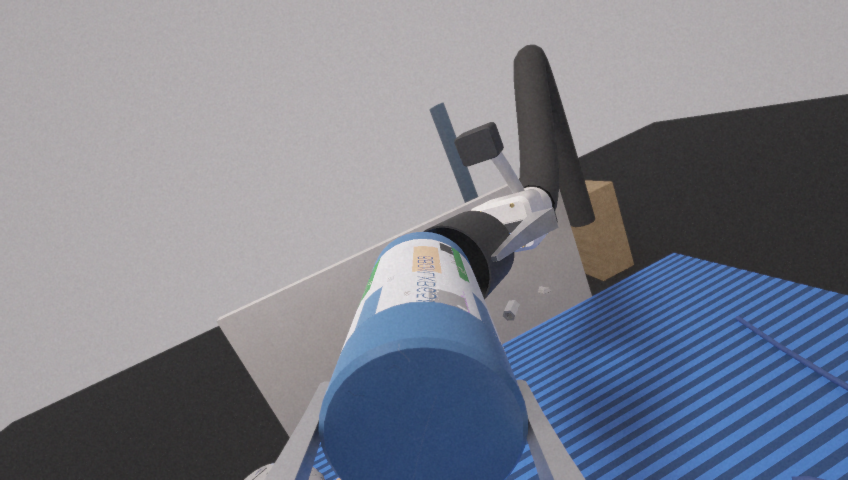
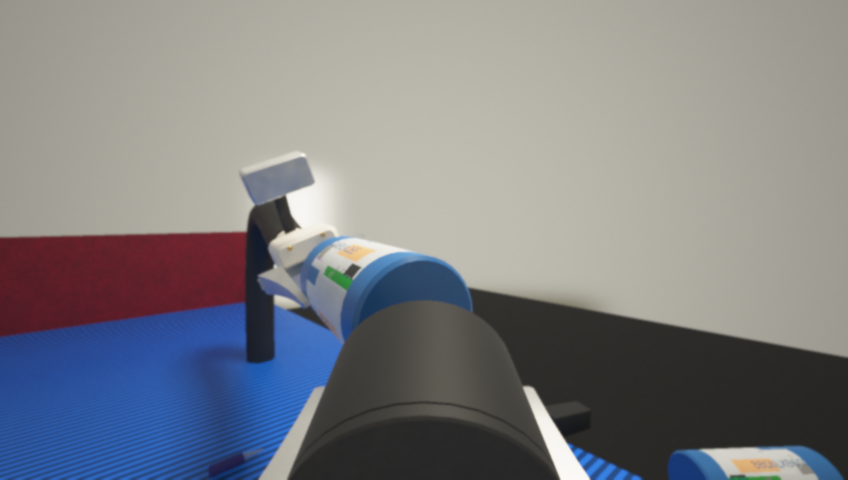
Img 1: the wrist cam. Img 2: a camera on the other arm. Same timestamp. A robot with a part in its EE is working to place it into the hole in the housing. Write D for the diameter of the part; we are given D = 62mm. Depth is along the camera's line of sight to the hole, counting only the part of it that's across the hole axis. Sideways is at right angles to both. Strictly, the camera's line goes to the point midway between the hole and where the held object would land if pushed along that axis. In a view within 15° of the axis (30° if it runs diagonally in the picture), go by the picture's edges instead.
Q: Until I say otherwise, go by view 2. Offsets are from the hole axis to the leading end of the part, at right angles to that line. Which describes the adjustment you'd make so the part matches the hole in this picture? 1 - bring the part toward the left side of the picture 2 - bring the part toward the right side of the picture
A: 2
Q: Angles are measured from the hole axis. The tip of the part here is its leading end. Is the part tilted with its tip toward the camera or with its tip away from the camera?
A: It's tilted 9.1° with its tip toward the camera.
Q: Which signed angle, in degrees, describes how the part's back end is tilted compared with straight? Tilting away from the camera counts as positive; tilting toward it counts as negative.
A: +9.1°
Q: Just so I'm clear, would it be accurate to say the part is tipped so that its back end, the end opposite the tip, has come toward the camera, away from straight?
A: No
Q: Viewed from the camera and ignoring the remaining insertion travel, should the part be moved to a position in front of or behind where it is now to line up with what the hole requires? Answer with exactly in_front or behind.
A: behind
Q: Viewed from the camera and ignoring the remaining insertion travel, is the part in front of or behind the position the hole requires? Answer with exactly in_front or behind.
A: in_front
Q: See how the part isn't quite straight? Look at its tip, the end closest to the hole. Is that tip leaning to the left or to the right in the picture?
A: Right
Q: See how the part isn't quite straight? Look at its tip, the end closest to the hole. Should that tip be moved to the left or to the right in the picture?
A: Left
